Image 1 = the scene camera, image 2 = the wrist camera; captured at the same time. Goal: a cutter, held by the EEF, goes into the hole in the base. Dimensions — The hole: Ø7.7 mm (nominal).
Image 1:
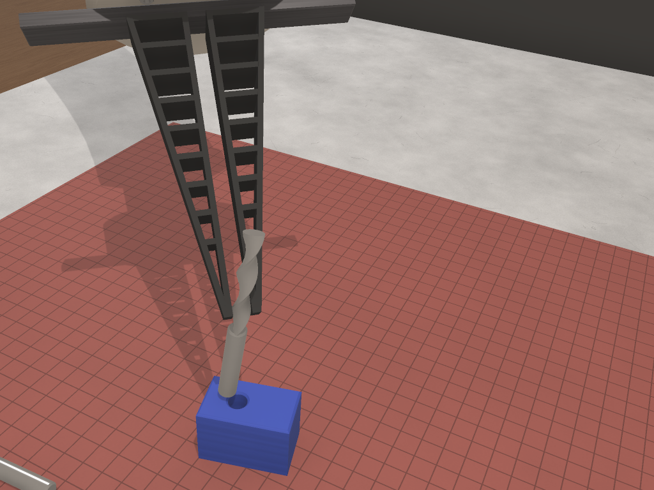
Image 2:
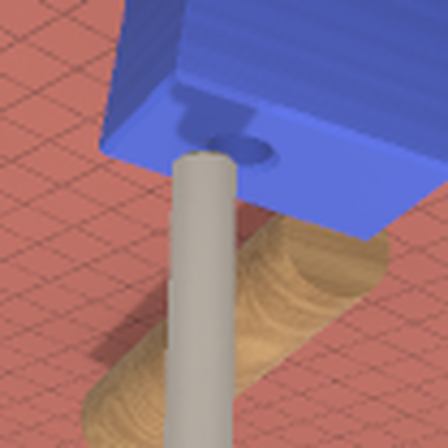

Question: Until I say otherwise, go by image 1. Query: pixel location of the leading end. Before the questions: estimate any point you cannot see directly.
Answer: [227, 391]
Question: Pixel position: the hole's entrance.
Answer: [237, 400]
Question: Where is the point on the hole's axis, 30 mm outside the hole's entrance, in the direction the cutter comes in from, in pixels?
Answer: [236, 344]
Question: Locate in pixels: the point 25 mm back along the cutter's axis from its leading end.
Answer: [234, 350]
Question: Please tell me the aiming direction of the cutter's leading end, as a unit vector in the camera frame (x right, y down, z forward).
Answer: [-0.19, 0.75, 0.63]
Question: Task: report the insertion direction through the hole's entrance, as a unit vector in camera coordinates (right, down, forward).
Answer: [-0.06, 0.83, 0.56]
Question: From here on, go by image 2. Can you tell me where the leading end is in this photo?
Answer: [204, 159]
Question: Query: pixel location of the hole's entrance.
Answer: [239, 154]
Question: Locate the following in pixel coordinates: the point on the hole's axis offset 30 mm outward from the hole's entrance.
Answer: [207, 407]
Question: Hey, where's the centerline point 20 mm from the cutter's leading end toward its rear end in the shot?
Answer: [200, 335]
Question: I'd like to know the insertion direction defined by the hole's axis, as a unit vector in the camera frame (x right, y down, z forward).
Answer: [0.08, -0.76, 0.64]
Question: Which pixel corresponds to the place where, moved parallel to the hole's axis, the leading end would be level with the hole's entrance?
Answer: [207, 138]
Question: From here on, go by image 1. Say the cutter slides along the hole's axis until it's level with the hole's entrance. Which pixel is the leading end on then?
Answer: [227, 395]
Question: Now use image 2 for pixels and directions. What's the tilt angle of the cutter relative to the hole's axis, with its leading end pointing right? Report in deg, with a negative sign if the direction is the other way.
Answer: -6
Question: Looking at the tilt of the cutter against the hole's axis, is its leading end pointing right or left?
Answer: left
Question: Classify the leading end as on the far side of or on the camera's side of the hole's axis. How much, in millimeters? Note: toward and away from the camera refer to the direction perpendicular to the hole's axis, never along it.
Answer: 3 mm to the camera's side
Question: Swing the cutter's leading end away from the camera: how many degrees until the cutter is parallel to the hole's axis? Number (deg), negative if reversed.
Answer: +7
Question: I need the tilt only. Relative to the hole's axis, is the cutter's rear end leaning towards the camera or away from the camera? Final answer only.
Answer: away
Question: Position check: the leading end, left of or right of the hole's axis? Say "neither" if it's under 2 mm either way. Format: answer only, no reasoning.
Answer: left
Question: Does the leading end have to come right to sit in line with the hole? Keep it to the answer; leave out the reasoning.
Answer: yes
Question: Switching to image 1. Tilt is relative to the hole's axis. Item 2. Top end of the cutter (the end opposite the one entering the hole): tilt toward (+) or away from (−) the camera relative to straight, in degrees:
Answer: 7°
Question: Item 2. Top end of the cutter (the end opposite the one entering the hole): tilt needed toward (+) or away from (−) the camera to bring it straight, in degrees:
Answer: -7°
